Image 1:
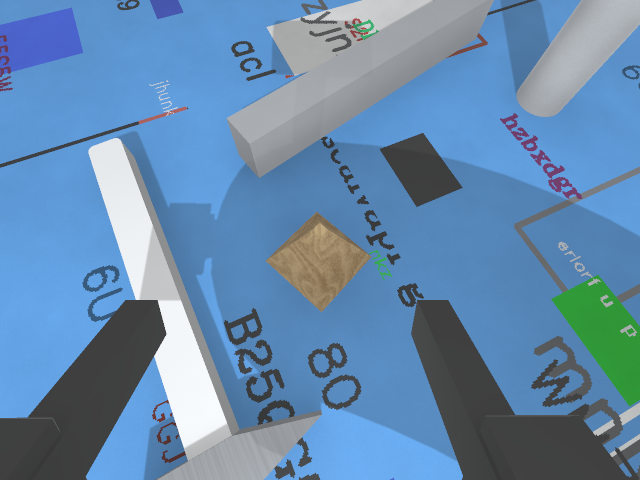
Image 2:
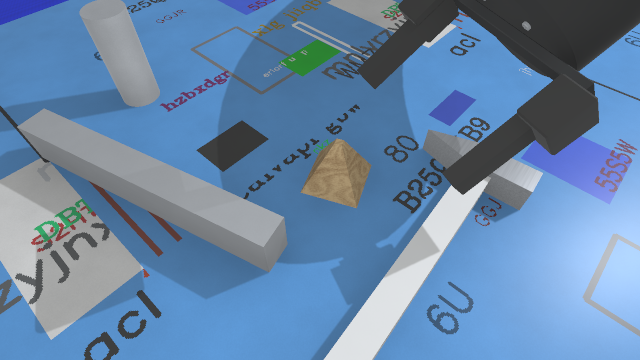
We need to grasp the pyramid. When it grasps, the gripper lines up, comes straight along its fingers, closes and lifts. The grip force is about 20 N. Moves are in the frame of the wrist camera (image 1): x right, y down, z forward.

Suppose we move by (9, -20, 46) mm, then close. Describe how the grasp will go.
It slips out of the fingers as they lift.

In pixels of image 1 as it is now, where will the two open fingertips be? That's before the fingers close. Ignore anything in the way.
(225, 255) and (406, 256)
